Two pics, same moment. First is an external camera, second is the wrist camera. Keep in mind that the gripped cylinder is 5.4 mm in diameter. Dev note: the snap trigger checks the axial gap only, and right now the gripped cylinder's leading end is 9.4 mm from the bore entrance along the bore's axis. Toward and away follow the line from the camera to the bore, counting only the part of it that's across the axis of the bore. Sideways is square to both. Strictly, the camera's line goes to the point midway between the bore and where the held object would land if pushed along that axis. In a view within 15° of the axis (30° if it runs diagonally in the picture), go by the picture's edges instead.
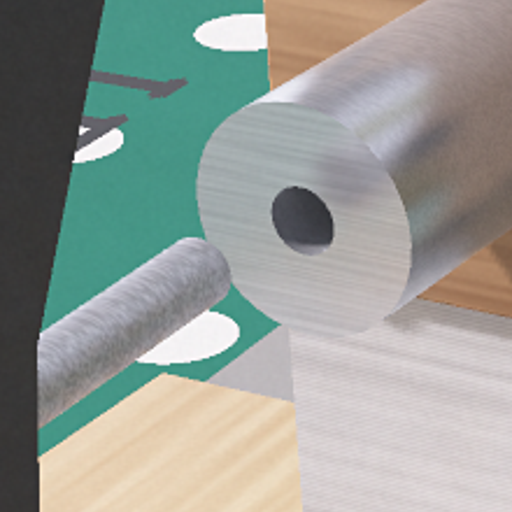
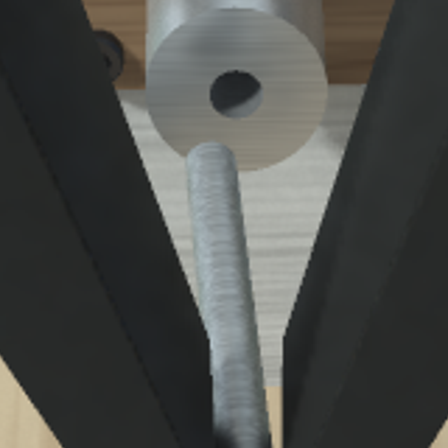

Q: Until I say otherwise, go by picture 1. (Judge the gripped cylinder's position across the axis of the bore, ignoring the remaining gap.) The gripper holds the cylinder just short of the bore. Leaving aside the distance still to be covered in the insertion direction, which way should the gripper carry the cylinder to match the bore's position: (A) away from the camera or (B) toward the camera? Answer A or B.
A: B
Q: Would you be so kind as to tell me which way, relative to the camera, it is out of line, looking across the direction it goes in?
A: Away from the camera
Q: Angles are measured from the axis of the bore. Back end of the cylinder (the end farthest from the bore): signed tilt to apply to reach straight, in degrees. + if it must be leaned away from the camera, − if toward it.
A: 4°
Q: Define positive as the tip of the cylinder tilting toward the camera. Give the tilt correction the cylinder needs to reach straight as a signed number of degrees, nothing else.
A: 4
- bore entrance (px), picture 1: (302, 221)
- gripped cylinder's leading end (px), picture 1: (202, 269)
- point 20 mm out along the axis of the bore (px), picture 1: (149, 320)
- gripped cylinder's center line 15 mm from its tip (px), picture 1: (93, 343)
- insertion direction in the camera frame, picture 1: [0.41, -0.40, 0.82]
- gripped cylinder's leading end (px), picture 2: (210, 162)
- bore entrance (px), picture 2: (236, 95)
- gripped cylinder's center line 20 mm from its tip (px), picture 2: (225, 297)
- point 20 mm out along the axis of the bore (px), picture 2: (238, 227)
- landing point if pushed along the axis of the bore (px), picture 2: (209, 102)
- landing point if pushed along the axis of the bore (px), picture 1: (272, 224)
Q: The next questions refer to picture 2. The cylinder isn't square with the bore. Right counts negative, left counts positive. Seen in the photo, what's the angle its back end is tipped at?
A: -4°
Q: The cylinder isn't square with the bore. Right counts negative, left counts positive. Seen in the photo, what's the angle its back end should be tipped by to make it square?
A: 4°
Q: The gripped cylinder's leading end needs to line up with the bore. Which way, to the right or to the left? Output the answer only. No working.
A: right
